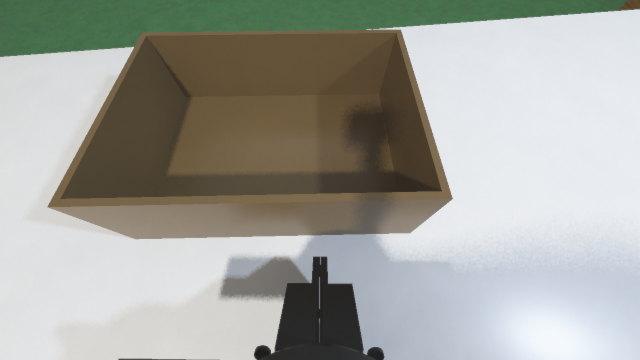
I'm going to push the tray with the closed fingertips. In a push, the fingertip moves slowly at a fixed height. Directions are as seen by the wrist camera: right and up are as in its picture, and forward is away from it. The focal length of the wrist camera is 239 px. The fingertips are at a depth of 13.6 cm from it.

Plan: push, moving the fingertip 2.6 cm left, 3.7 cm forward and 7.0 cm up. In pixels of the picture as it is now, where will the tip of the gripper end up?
[283, 156]

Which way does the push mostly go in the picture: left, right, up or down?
up

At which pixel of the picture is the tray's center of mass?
[275, 138]

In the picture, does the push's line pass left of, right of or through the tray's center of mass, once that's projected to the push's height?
Through it

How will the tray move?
It slides along with almost no turn.
